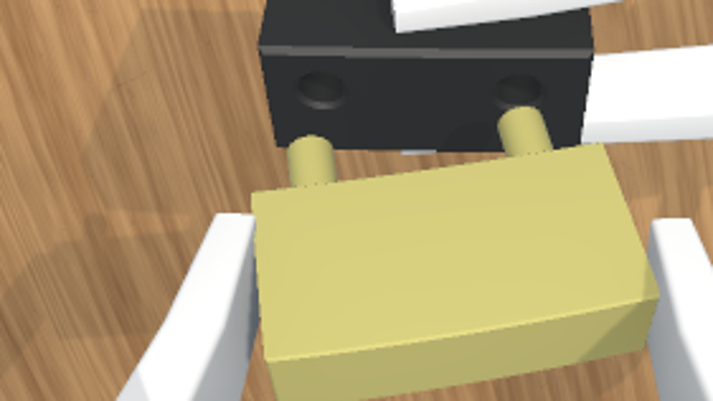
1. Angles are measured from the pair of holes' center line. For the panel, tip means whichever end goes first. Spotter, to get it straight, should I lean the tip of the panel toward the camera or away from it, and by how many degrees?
Toward the camera, 3°
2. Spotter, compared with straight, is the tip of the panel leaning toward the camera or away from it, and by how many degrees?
Away from the camera, 3°
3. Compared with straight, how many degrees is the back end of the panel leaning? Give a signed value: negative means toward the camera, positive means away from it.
-3°
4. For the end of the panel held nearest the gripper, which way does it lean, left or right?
right
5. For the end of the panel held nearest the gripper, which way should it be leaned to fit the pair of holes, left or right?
left
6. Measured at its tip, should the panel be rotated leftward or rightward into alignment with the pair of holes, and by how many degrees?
Rightward, 11°
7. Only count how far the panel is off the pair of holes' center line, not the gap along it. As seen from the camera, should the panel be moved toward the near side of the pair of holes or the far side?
far
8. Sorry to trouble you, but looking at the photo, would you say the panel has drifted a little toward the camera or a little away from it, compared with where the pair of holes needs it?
toward
